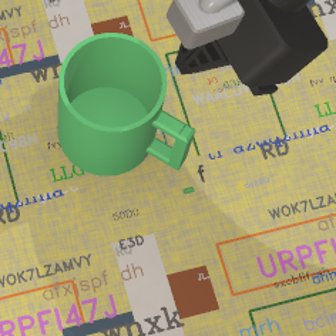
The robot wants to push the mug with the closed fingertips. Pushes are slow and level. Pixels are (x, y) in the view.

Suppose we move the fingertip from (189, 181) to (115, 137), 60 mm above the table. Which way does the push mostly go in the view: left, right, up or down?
left

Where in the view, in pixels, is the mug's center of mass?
(116, 114)

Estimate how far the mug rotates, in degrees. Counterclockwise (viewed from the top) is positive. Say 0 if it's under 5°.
-7
